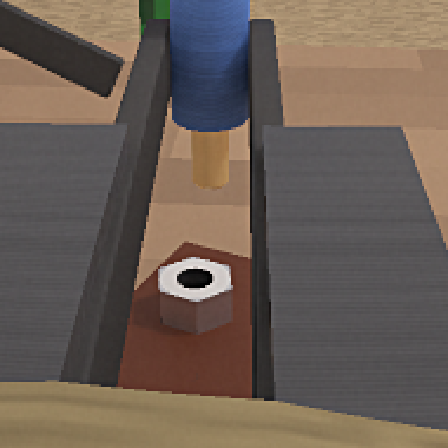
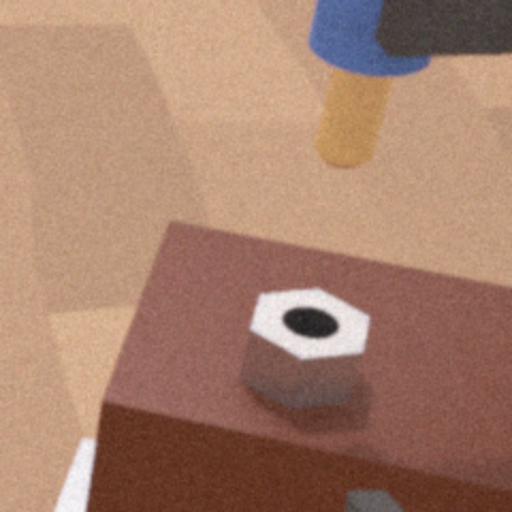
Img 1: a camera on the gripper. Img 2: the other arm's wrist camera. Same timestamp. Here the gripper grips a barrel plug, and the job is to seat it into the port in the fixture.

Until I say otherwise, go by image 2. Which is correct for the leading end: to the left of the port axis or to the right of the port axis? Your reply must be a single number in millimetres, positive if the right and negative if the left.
-1.0
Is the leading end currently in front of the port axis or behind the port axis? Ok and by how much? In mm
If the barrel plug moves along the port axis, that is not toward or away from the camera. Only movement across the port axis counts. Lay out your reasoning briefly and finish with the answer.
Image 2: leading end at [341, 158], port at [310, 322]
Image 1: leading end at [210, 183], port at [195, 278]
Let g be the gap along the axis, d the offset away from image 2's camera, and s the offset to the right in image 2
s ≈ -1.0 mm
In image 2 it looks 15.5 mm out along the axis: 0.84 g + 0.55 d = 15.5
In image 1 it looks 2.5 mm across the axis (right is positive): 0.88 d - 0.48 s = 2.5
Solving: g = 16.9 mm, d = 2.3 mm
Final answer: 2.3 mm behind
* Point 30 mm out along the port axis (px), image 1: [192, 103]
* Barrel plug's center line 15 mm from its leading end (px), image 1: [209, 90]
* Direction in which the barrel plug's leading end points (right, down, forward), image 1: [0.00, 0.93, 0.35]
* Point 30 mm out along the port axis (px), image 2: [383, 40]
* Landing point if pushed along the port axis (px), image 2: [303, 308]
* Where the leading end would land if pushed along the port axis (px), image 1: [211, 279]
